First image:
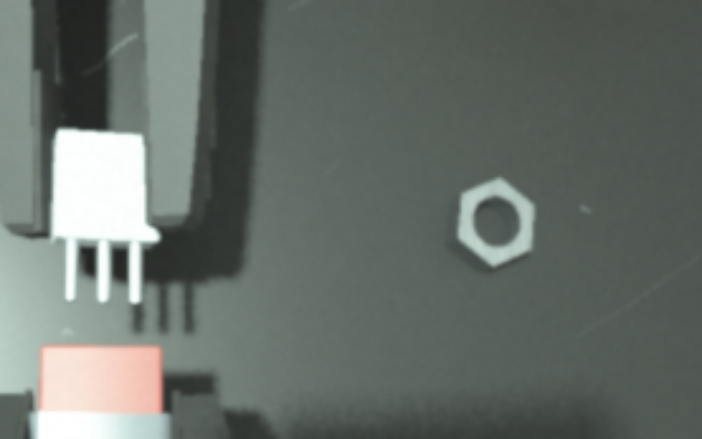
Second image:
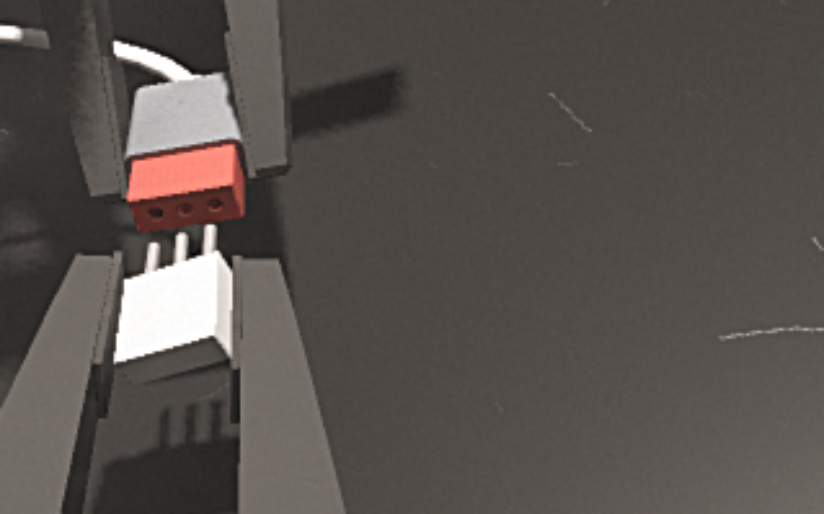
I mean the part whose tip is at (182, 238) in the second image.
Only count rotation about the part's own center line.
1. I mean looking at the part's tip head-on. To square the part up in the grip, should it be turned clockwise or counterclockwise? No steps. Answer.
Counterclockwise

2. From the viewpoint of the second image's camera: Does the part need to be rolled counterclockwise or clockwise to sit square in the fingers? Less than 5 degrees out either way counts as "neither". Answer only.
Clockwise
